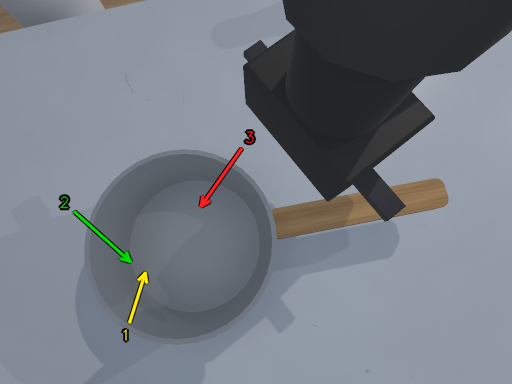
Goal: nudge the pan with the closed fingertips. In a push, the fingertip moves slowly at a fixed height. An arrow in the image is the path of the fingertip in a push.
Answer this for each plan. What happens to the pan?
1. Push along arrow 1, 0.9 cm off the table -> It slides, and turns clockwise by about 15° (seen from above).
